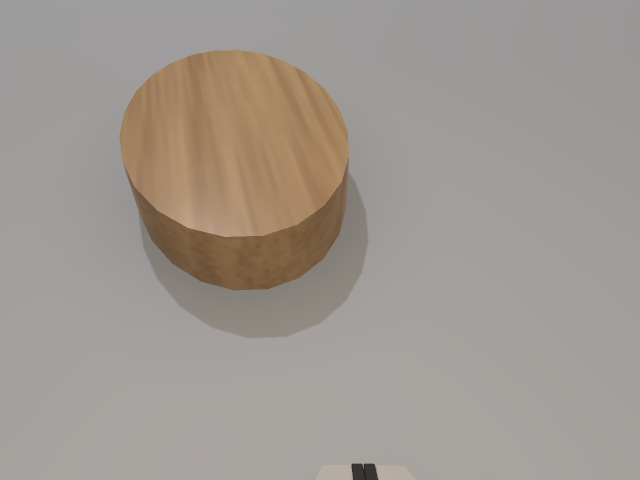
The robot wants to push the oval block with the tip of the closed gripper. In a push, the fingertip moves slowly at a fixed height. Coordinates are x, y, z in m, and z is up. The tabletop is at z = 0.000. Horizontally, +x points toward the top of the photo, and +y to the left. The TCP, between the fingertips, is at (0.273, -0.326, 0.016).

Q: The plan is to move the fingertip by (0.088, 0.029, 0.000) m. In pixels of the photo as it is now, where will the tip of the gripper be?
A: (263, 209)

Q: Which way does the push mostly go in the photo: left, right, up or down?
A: up

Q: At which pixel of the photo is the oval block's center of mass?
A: (236, 148)

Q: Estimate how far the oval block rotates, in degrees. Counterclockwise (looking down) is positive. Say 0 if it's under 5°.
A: 0

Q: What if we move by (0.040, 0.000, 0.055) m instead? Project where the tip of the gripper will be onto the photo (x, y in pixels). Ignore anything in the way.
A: (369, 157)

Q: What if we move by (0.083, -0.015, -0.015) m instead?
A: (389, 252)
